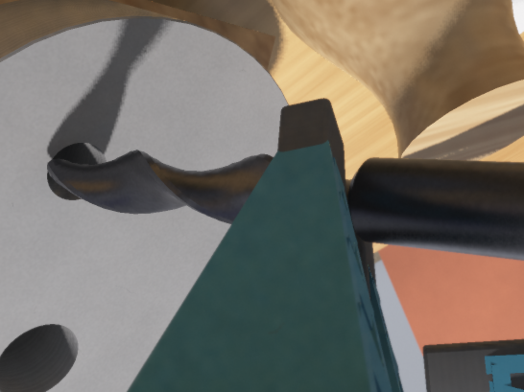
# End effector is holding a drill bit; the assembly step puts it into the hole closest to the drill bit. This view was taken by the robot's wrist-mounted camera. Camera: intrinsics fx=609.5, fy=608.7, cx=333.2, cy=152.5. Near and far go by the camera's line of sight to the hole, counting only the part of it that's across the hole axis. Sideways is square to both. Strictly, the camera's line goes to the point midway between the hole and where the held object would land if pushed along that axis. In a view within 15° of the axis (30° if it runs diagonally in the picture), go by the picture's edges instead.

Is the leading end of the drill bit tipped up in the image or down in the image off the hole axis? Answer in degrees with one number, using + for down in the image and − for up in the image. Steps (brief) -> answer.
Leading end at (71, 176)
50 mm back along its center line: (259, 191)
If it were straight, that would be at (212, 279)
The difference has a component of 99.3 px up in the image
At about 6.41 px/mm, that's 99.3 / 6.41 = 15.5 mm
Its rear end leans asin(15.5 / 50) = 18° that way, so its leading end points down in the image
Answer: 18
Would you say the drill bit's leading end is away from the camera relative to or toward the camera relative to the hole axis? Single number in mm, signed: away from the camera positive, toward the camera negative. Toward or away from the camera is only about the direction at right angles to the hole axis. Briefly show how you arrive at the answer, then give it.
Leading end at (71, 176), hole at (78, 171)
Gap along the axis ≈ 2.4 mm
Pushed straight in, it lands at (66, 173)
Its miss has a component of 8.0 px toward the camera
Scale that way ≈ 4.27 px/mm
Offset = 8.0 / 4.27 = 1.9 mm
Answer: -1.9
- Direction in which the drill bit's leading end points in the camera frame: [-0.84, -0.03, 0.54]
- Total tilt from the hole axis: 18°
